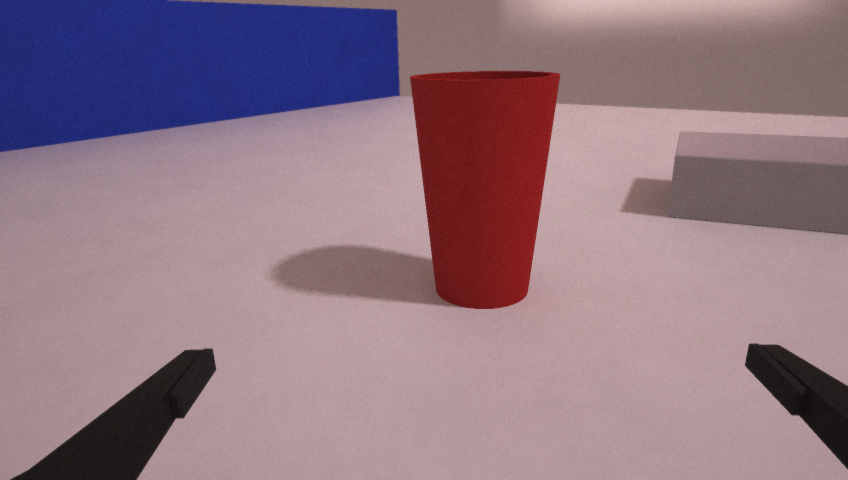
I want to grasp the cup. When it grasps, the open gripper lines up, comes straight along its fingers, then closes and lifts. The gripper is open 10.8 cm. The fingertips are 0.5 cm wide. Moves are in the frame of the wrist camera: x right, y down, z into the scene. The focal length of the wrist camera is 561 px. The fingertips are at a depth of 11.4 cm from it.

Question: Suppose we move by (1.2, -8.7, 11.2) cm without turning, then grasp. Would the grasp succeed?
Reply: Yes.

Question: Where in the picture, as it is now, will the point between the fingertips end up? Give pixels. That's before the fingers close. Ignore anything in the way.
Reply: (481, 83)

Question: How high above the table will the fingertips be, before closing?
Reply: 9.5 cm

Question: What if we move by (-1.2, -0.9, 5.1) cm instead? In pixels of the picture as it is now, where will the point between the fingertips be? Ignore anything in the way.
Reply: (419, 289)

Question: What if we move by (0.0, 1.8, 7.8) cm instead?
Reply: (455, 361)

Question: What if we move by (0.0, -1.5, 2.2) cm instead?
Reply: (468, 276)

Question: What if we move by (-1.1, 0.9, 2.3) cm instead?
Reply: (425, 371)

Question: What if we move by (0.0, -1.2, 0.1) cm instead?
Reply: (476, 297)

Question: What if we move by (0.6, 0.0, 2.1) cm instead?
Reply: (493, 338)

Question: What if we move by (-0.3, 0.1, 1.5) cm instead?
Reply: (456, 347)
